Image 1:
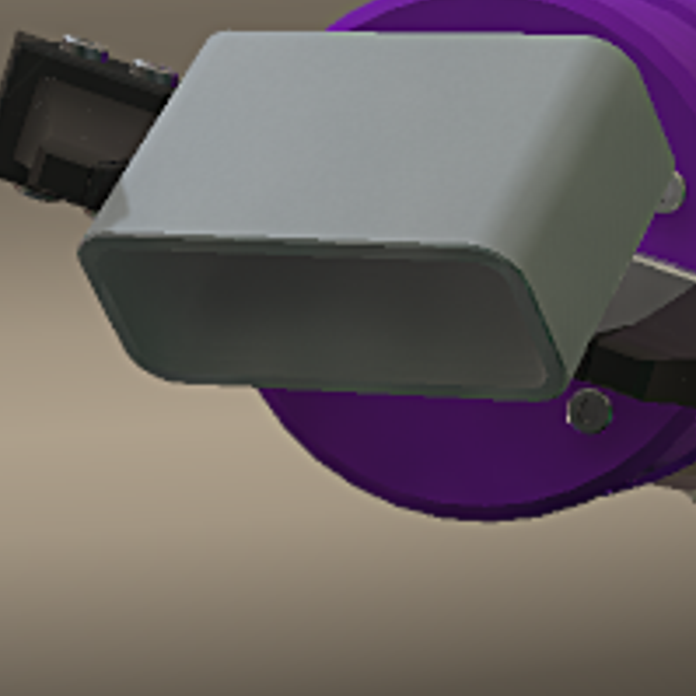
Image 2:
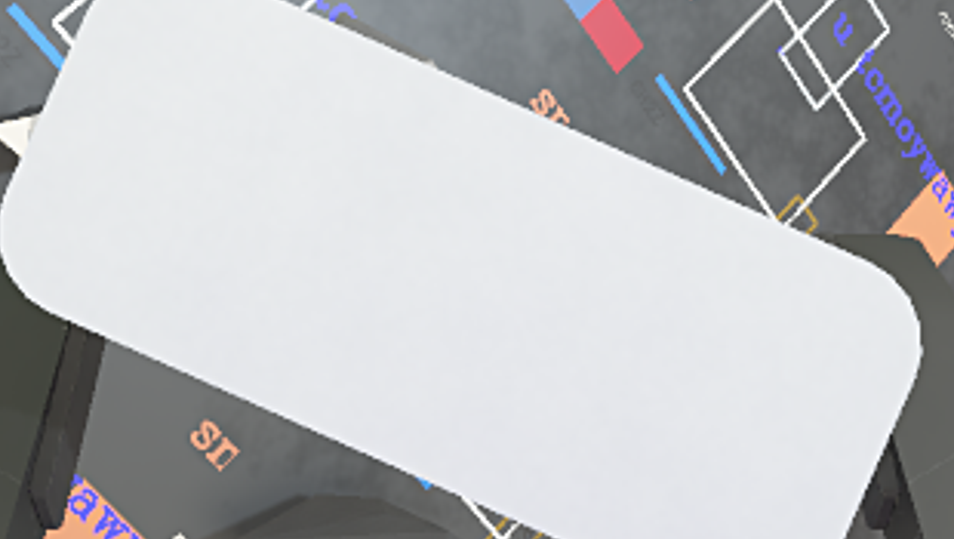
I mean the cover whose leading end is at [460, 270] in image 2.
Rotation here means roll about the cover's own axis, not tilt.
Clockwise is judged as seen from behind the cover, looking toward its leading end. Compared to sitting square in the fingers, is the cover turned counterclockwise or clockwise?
clockwise
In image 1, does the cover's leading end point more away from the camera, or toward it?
toward
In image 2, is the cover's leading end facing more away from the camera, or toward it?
away
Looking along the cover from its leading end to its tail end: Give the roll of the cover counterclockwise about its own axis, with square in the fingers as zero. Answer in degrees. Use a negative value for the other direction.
24
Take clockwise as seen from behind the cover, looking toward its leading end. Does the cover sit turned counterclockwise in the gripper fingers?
no
